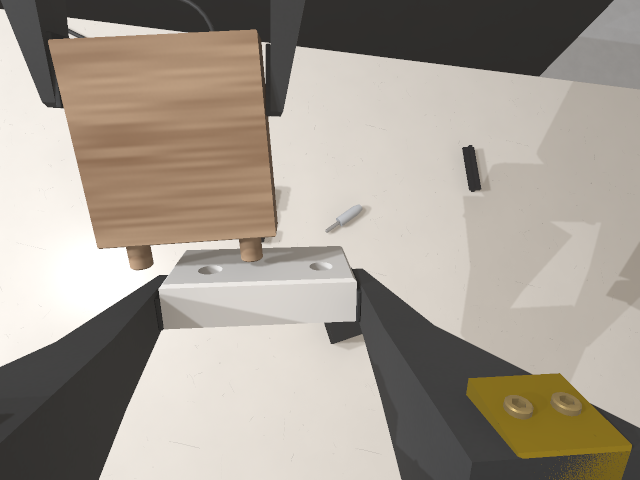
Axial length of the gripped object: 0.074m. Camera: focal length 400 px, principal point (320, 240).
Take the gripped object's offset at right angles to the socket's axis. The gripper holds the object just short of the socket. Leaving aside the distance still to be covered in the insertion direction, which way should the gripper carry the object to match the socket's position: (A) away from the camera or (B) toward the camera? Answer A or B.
B
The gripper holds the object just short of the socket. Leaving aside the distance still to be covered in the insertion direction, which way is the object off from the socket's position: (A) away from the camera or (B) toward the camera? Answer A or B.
A
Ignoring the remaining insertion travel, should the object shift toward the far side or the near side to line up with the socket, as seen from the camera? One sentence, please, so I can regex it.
It should shift toward the near side.
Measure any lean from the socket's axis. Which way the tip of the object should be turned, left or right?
It should be turned to the left.
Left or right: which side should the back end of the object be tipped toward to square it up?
Right
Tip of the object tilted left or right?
Right
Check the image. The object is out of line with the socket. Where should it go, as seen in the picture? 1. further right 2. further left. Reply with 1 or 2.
1
